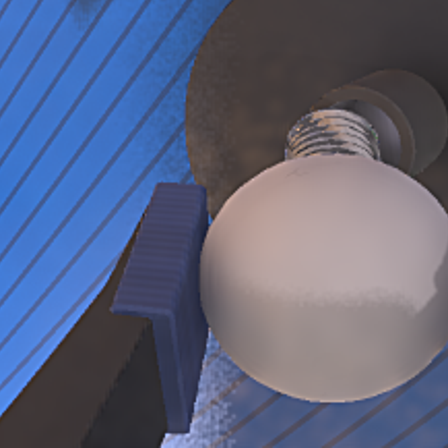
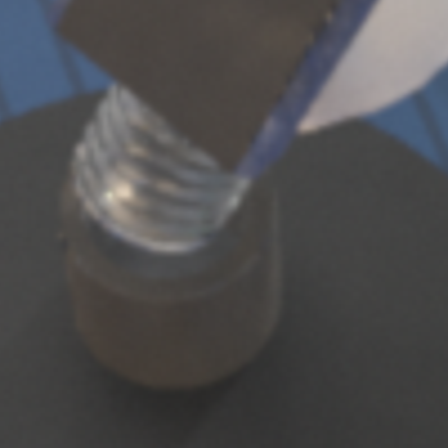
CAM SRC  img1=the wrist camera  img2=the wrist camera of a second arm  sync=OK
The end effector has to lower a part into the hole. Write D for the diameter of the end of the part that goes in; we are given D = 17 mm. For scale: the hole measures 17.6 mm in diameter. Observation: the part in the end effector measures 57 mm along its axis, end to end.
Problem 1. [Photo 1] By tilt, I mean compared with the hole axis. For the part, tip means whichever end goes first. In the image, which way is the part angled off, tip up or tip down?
Tip up

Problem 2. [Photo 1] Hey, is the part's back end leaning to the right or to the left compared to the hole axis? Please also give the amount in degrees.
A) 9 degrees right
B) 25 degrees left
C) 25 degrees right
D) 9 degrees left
C

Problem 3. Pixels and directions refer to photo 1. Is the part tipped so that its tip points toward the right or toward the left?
Its tip points toward the left.

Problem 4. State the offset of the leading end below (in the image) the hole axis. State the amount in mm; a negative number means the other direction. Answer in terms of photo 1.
-0.8

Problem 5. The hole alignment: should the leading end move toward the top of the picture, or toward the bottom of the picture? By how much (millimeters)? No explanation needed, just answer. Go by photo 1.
0.8 mm down

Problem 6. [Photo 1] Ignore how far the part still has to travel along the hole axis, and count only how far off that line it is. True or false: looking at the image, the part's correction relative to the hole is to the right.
True

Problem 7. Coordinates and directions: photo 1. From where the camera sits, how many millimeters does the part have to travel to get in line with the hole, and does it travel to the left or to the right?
2.5 mm, to the right
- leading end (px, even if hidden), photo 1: (332, 145)
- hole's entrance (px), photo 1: (356, 144)
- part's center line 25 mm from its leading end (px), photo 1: (332, 224)
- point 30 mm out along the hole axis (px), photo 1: (274, 190)
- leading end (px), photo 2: (145, 195)
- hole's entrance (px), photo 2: (167, 204)
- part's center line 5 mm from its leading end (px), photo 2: (164, 162)
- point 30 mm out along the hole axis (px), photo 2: (150, 41)
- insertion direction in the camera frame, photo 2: [0.05, 0.48, 0.88]
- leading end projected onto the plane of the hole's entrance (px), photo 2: (147, 219)
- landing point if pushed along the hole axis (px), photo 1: (343, 139)

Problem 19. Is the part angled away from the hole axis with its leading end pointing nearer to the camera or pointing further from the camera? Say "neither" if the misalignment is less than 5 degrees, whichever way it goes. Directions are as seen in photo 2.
nearer

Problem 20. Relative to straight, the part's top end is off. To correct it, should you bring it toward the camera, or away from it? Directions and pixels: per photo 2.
toward
